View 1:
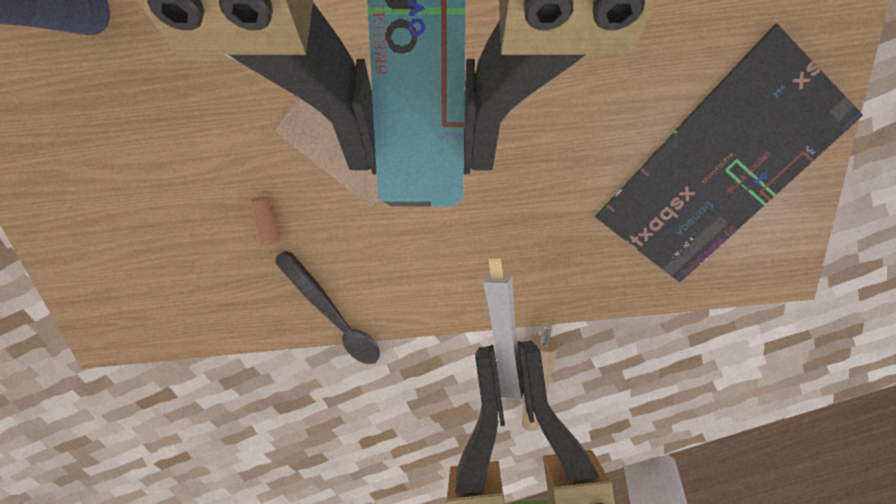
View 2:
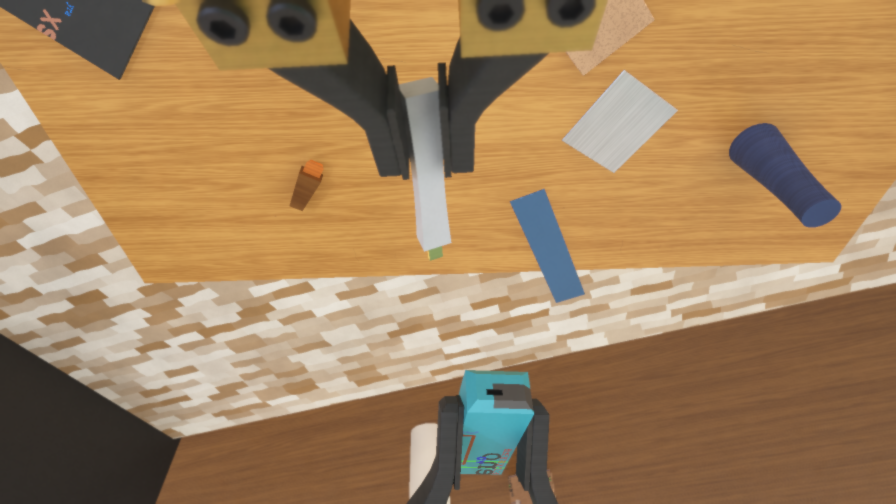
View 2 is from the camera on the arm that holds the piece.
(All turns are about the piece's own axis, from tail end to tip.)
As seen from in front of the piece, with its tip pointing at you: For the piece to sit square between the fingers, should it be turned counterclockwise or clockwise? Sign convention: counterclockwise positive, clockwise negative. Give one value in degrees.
+20
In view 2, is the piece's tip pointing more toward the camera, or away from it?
Away
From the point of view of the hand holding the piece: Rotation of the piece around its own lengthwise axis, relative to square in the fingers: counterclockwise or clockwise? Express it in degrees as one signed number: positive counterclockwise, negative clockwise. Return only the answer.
+20
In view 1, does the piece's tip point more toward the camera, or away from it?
Toward
